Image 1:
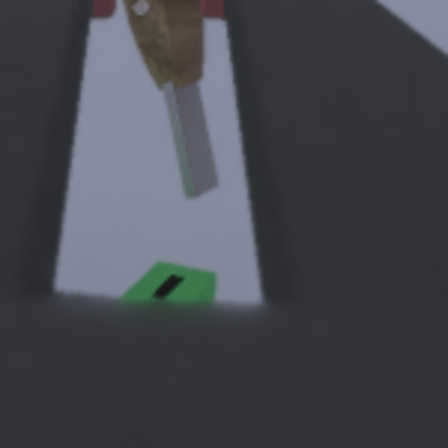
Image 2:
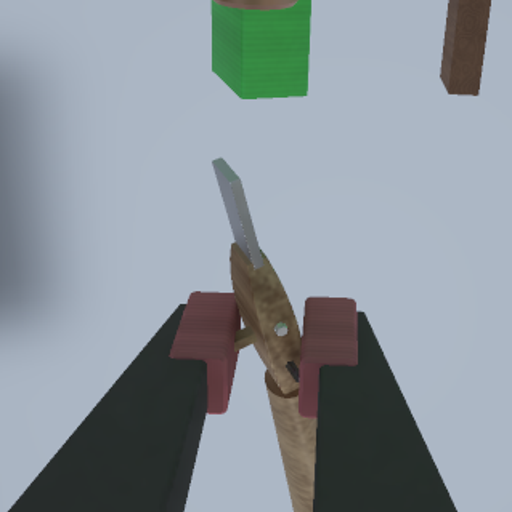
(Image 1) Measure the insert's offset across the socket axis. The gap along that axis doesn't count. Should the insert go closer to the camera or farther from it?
Closer

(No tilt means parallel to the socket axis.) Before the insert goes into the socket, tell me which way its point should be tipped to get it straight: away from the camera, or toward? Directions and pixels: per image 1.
Away

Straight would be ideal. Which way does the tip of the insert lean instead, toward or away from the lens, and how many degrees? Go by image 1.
Toward the lens, 13°

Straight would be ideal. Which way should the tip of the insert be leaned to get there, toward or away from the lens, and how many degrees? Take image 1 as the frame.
Away from the lens, 13°

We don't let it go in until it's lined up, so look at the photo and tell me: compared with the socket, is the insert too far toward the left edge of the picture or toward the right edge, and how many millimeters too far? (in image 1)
Toward the right edge, 3.6 mm

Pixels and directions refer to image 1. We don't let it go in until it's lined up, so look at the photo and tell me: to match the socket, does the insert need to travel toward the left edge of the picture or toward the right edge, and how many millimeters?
Toward the left edge, 3.6 mm

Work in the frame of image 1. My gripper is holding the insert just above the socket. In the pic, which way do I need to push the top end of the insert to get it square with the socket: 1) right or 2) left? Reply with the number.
1

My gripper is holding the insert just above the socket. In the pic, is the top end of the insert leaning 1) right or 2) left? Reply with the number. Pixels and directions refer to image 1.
2
